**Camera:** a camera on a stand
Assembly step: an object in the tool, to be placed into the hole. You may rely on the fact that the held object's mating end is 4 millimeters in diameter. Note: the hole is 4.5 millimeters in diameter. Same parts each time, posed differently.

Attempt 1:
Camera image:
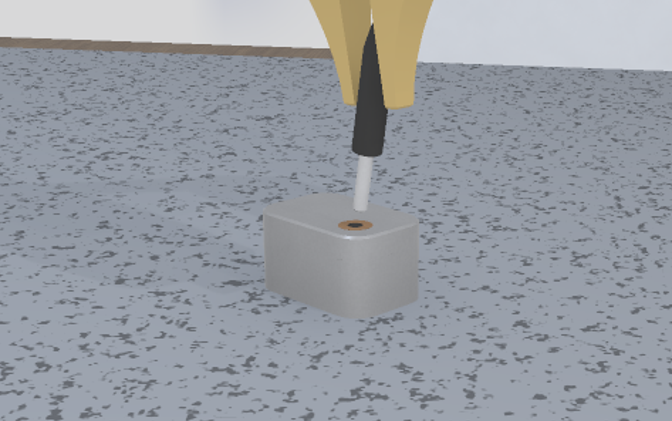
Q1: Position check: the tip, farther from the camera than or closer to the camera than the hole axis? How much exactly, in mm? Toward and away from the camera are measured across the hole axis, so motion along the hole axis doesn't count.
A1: 2.4 mm closer
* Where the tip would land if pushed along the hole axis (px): [359, 227]

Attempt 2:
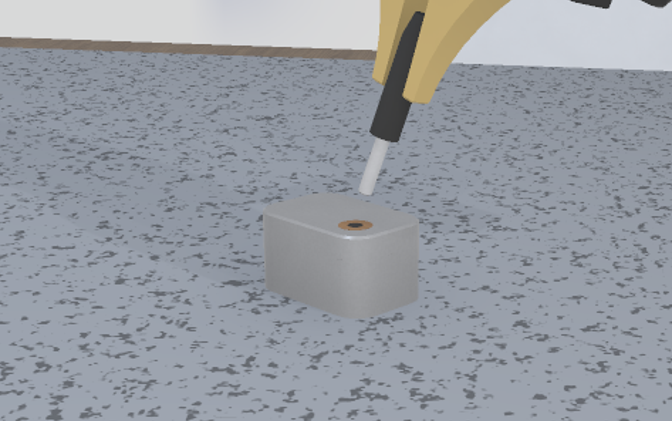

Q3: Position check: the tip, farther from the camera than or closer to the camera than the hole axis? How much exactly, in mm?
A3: 2.6 mm farther
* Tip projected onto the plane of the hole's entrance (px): [364, 222]

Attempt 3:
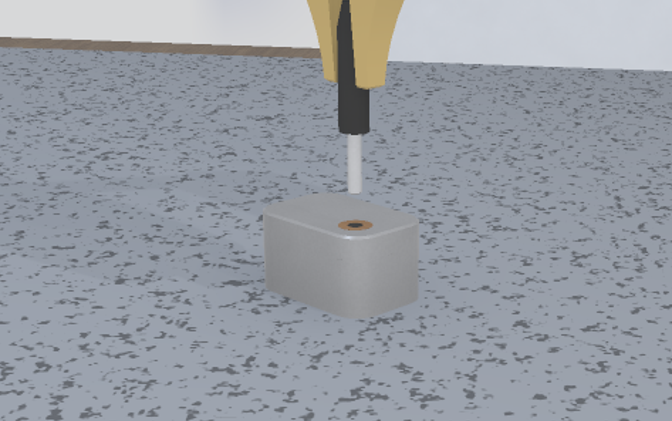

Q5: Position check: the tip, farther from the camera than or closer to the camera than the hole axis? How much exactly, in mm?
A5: 0.0 mm
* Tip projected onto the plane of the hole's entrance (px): [355, 225]

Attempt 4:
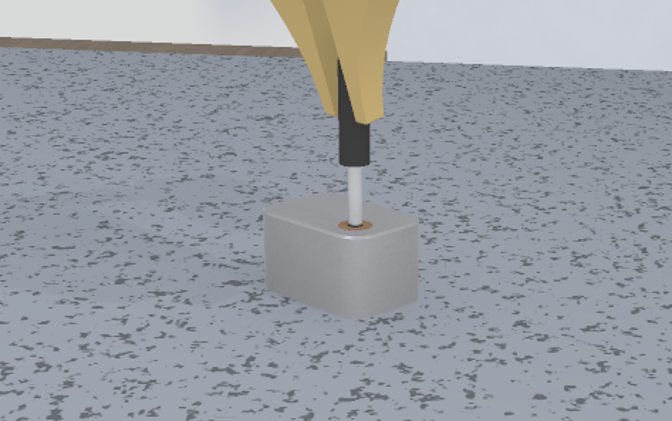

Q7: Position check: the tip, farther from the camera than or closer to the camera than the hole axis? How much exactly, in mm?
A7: 0.2 mm farther
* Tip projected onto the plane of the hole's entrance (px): [355, 225]

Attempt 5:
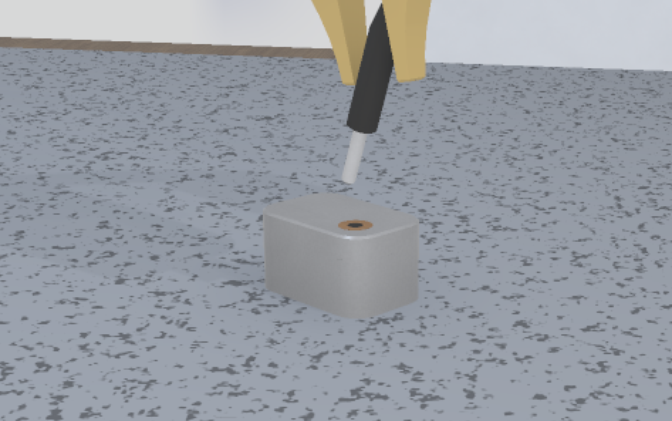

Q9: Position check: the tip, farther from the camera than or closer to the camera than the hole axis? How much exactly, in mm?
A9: 1.9 mm farther
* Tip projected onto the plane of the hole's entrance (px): [348, 223]

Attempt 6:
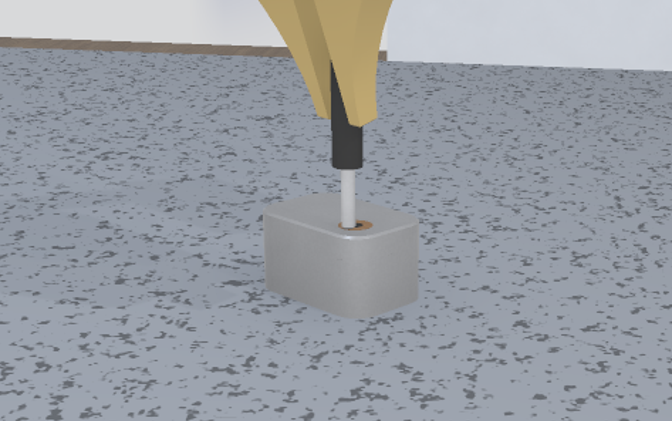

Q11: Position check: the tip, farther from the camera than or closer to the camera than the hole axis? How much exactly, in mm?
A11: 2.9 mm closer
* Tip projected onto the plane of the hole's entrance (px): [348, 228]

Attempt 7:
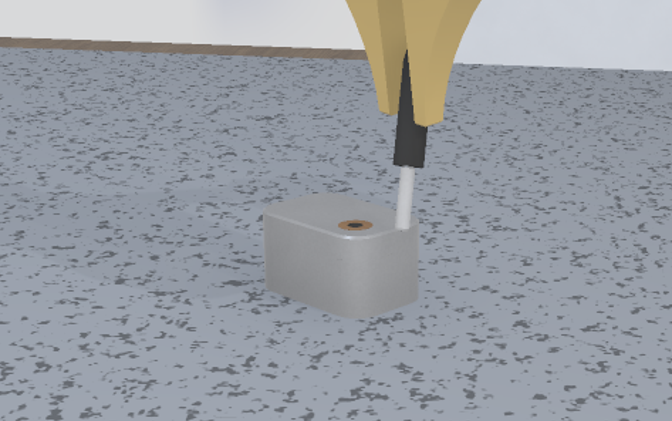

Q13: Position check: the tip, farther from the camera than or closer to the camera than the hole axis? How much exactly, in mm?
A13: 11.0 mm closer
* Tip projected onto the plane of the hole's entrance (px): [401, 236]
